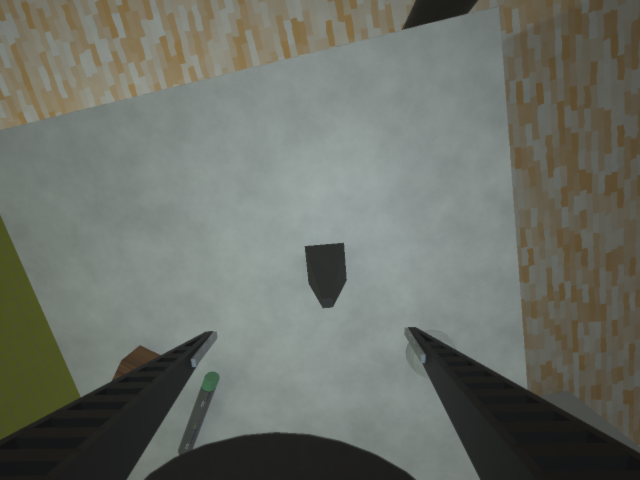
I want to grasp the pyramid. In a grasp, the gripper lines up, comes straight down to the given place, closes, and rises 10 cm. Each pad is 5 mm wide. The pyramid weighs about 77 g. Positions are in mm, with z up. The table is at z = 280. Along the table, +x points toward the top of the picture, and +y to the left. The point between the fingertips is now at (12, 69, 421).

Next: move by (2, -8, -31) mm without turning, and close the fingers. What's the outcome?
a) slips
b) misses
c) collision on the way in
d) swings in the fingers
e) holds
b

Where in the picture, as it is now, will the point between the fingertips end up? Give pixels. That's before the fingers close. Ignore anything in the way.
(323, 305)

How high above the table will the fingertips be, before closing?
109 mm
